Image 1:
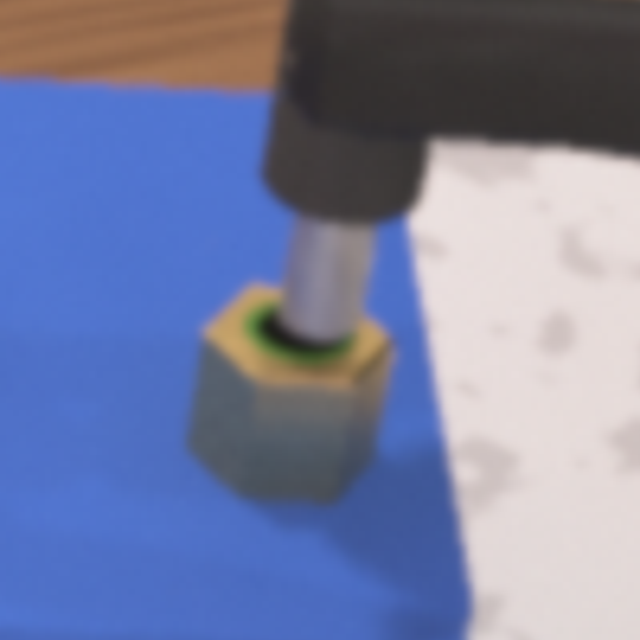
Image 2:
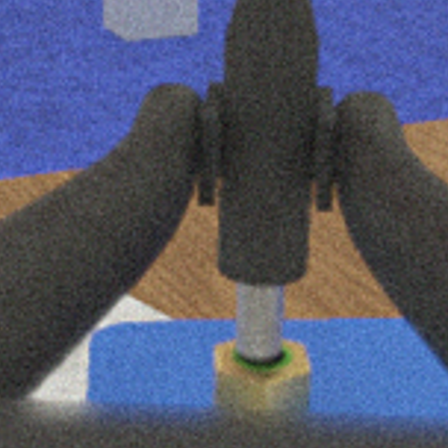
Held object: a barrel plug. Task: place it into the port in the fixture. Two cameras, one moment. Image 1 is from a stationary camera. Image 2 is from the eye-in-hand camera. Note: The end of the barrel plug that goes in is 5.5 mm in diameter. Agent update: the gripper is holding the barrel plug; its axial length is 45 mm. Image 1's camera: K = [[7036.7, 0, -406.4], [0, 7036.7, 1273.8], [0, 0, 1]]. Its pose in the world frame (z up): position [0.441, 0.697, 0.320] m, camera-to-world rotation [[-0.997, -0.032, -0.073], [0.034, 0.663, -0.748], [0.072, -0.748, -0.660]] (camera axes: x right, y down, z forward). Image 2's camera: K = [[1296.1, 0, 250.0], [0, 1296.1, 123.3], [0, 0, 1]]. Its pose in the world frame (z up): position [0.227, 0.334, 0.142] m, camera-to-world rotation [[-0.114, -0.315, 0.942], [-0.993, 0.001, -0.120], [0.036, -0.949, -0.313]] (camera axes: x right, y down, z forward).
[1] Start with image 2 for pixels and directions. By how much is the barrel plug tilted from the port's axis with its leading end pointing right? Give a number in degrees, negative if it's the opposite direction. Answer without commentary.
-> 0

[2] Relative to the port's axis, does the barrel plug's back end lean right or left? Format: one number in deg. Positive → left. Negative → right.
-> 0

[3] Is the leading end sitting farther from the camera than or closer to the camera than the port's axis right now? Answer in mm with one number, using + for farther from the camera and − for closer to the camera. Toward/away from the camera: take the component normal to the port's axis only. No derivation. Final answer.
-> -1.1

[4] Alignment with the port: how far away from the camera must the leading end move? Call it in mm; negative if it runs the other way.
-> +1.1
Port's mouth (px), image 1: [300, 331]
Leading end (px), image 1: [318, 325]
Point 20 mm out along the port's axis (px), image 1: [343, 67]
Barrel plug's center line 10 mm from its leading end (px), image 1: [339, 194]
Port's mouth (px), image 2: [262, 355]
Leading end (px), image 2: [258, 352]
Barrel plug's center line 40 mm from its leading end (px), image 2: [272, 22]
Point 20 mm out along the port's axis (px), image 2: [269, 199]
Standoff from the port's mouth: 0.9 mm
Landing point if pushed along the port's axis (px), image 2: [258, 359]
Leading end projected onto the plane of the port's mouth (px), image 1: [316, 337]
